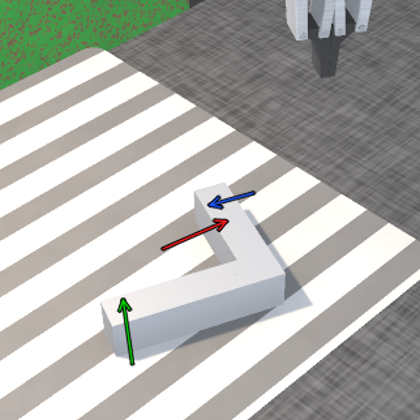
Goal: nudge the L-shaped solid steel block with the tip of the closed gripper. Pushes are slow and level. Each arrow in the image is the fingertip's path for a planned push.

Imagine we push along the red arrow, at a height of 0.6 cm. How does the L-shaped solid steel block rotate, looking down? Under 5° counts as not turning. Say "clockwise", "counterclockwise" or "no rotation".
clockwise
